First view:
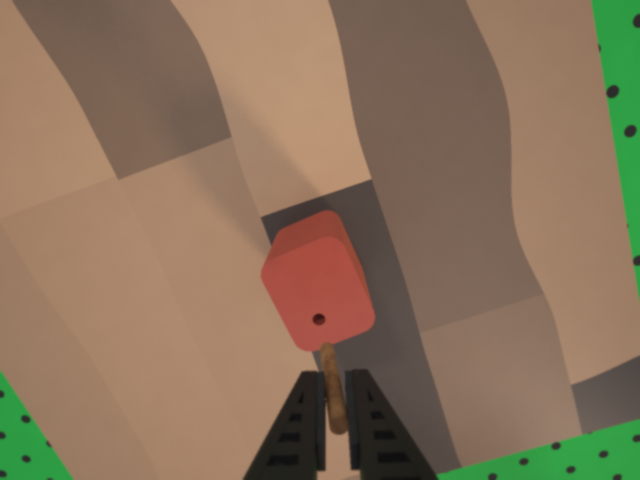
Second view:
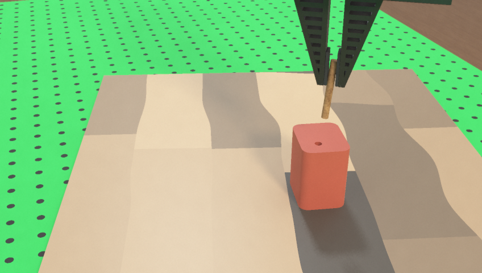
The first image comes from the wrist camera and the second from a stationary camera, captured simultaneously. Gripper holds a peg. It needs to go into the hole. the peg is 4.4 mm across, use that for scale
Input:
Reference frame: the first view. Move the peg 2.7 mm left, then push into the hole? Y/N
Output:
No. Tilt the peg's tail end 4° left and 6° away from the camera, pivoting on its leading end. Then make that move, and push it straight in.
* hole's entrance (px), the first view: [318, 319]
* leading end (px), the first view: [326, 348]
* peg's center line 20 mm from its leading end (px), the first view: [332, 383]
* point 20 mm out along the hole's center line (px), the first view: [318, 350]
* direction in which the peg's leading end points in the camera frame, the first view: [-0.06, -0.18, 0.98]
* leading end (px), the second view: [324, 117]
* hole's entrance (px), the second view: [318, 143]
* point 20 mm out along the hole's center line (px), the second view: [320, 115]
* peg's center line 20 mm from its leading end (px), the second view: [329, 87]
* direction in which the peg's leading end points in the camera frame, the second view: [-0.10, 0.90, 0.42]
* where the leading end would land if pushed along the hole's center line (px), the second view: [322, 144]
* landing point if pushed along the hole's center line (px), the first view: [326, 319]
